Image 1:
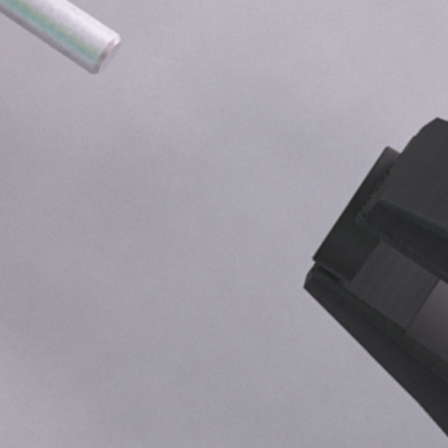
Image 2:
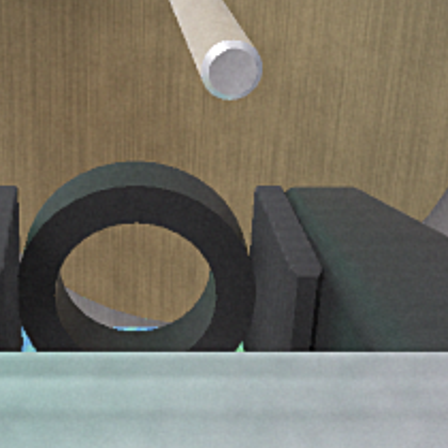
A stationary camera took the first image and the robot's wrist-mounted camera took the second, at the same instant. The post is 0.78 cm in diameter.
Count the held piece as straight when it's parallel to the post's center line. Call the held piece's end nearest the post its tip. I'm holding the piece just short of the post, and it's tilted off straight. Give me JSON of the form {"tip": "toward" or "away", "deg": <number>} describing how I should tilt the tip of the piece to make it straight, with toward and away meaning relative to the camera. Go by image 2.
{"tip": "toward", "deg": 2}

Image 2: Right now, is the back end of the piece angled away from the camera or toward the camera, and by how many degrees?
Toward the camera, 2 degrees

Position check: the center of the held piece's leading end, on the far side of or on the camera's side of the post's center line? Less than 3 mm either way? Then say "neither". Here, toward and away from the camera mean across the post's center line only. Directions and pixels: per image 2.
neither

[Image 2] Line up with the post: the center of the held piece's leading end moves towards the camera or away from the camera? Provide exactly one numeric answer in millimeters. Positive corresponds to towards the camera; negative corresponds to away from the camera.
0.7

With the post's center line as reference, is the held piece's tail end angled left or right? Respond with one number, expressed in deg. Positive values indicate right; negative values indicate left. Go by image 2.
-2

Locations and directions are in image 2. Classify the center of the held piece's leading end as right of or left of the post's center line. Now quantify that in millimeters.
15.3 mm left

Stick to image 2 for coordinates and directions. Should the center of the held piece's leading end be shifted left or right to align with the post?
right
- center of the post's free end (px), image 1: [109, 57]
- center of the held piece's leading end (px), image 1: [348, 202]
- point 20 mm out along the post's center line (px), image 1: [212, 126]
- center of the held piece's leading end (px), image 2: [134, 265]
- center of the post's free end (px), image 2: [232, 72]
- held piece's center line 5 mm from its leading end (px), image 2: [135, 291]
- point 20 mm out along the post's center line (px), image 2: [259, 121]
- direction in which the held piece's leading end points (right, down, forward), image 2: [0.04, -0.38, 0.92]
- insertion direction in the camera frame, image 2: [0.00, -0.41, 0.91]
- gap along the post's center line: 43.1 mm
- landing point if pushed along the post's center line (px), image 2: [118, 113]
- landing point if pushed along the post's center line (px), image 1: [100, 38]
